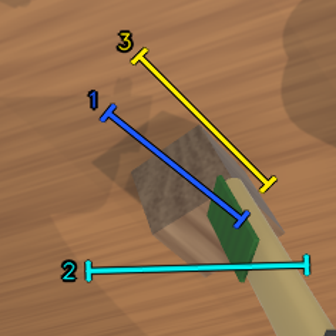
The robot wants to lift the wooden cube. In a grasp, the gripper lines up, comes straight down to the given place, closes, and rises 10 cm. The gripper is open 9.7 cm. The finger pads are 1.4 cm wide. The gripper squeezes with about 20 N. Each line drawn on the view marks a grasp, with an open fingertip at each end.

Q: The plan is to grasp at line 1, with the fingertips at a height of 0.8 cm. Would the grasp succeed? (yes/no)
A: yes
